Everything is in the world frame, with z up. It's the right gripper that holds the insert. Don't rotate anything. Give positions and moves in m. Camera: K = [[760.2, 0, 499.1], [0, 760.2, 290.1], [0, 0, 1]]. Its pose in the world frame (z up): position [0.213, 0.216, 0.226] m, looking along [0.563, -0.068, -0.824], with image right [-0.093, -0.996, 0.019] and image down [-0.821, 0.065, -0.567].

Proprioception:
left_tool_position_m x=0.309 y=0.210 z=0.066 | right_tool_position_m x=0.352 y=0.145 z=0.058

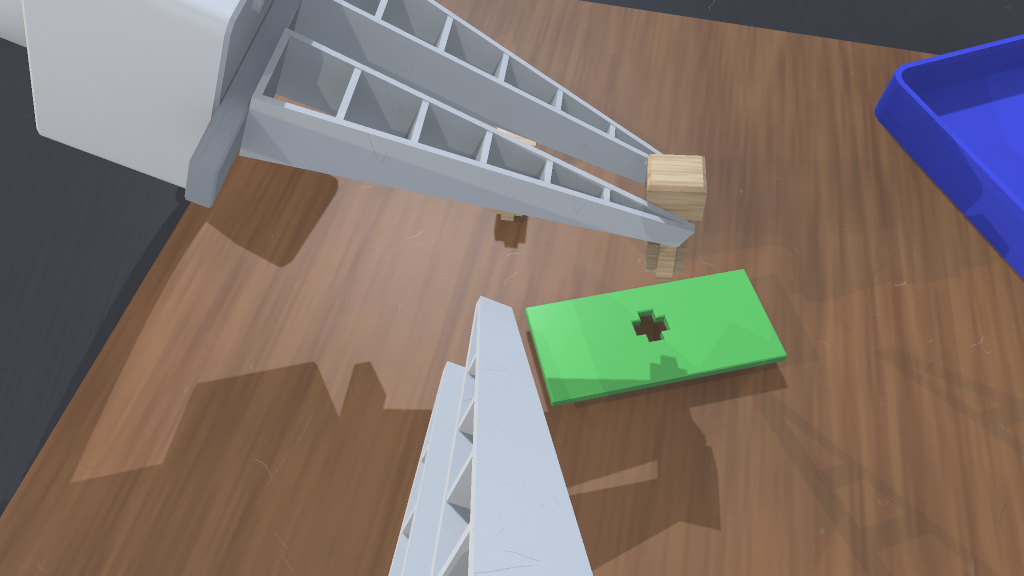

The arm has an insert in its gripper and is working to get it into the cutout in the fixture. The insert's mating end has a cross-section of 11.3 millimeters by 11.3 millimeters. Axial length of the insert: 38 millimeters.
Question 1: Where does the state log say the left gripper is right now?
x=0.309 y=0.210 z=0.066
